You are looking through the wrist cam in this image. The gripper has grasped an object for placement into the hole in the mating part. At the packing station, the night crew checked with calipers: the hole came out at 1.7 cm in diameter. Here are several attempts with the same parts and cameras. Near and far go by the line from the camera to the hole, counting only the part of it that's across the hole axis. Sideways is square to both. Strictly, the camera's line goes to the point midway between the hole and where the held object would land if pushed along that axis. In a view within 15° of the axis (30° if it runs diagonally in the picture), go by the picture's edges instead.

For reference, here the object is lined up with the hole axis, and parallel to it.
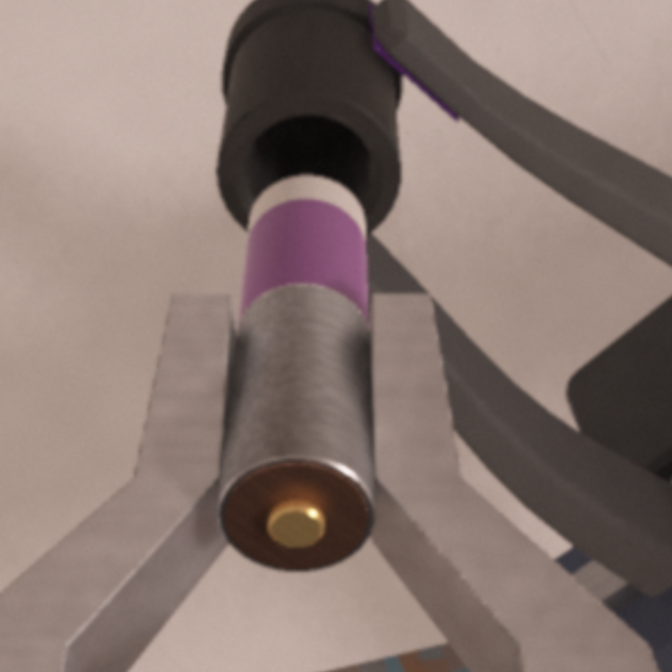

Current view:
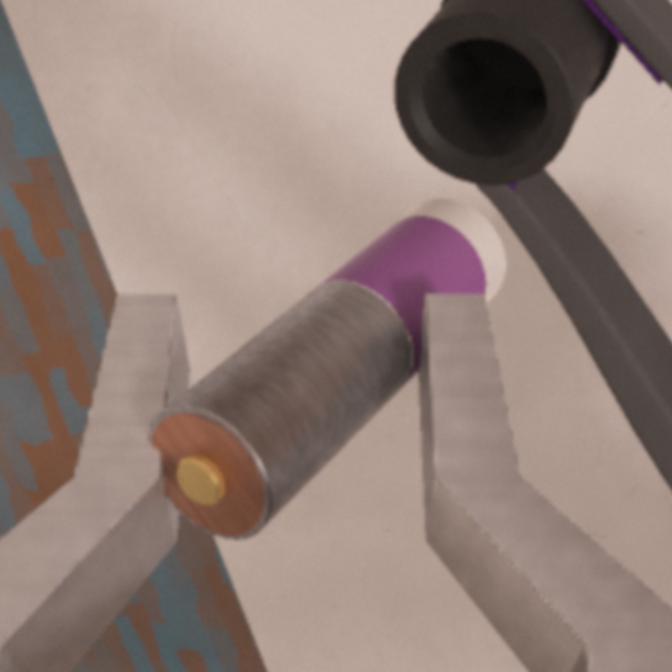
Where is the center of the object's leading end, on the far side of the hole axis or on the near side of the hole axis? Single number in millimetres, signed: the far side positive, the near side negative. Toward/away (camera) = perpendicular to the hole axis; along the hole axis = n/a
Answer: 9.3
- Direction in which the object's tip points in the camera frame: [0.52, -0.37, 0.77]
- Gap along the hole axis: 20.5 mm
